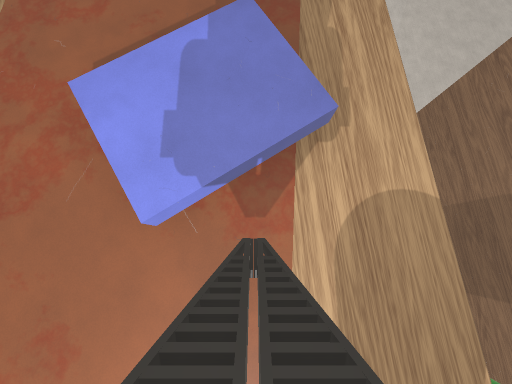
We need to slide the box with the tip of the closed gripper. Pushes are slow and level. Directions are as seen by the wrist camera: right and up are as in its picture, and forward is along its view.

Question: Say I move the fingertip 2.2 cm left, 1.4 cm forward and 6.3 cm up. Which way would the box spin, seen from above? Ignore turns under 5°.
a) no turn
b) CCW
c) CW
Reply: a

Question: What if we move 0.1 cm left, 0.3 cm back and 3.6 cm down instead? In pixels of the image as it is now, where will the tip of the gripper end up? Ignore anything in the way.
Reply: [251, 306]

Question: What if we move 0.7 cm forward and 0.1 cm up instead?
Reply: [253, 237]
